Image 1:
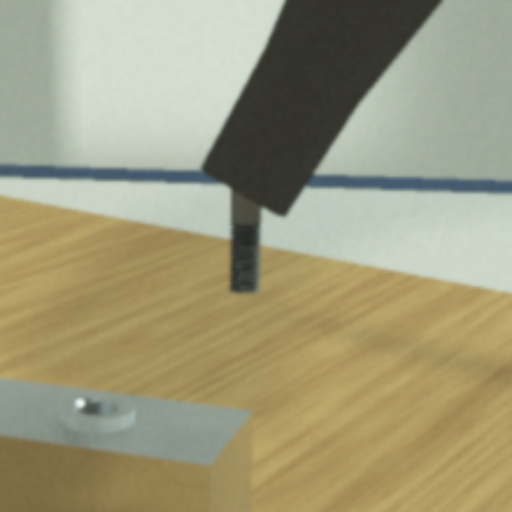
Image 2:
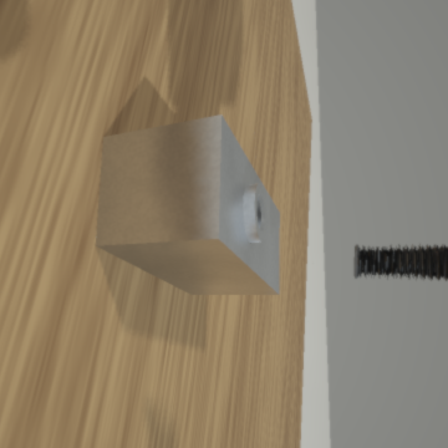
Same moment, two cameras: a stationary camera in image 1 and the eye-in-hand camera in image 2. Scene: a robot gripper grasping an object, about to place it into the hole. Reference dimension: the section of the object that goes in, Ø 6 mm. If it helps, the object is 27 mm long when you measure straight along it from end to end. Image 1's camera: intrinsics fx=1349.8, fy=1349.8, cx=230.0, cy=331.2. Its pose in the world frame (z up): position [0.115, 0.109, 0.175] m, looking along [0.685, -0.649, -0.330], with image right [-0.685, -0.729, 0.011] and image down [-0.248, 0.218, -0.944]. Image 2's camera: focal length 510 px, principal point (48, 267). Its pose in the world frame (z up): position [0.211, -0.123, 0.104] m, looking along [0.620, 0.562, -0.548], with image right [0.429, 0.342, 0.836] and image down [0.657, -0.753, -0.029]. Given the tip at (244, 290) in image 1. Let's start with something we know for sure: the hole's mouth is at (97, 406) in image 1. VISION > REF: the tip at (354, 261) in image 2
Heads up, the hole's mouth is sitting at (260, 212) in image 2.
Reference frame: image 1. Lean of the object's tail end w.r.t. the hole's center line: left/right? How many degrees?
0 deg
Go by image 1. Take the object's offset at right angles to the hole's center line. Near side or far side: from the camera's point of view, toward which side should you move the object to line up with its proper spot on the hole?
Near side
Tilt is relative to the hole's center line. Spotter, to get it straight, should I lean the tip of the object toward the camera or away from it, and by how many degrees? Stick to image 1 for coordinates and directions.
Away from the camera, 3°
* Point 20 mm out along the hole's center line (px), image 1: (95, 302)
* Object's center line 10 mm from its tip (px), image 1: (245, 238)
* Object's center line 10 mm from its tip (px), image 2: (428, 262)
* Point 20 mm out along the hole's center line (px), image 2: (361, 204)
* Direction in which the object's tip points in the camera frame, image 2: [-0.84, -0.02, 0.55]
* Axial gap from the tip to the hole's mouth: 19.4 mm
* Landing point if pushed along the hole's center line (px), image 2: (235, 265)
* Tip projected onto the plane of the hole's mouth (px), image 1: (243, 388)
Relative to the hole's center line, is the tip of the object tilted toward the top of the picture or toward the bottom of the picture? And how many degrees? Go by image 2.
3 deg up
